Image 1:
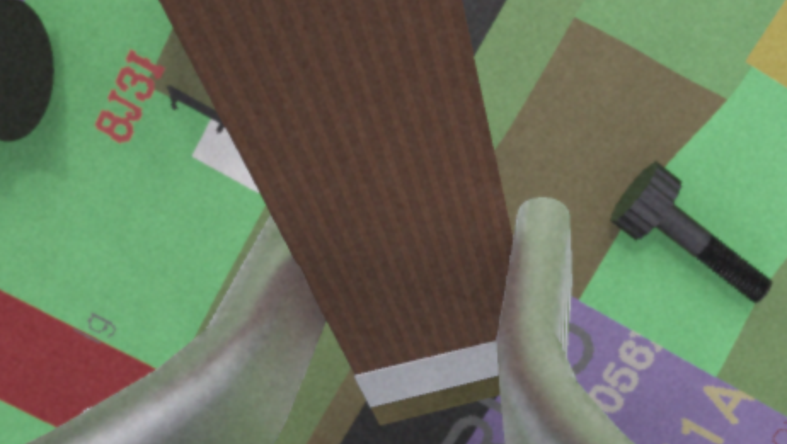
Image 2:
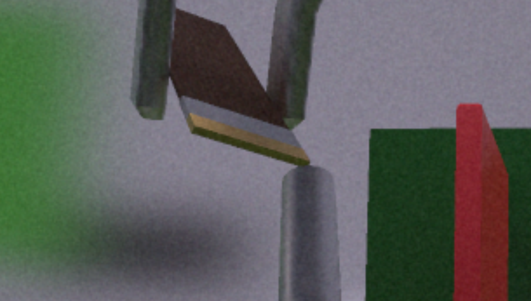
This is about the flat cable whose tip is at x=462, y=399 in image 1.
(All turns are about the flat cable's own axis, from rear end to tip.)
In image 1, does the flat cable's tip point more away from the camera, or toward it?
away
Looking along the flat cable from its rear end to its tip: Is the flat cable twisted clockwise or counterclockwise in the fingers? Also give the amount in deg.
counterclockwise, 15 degrees
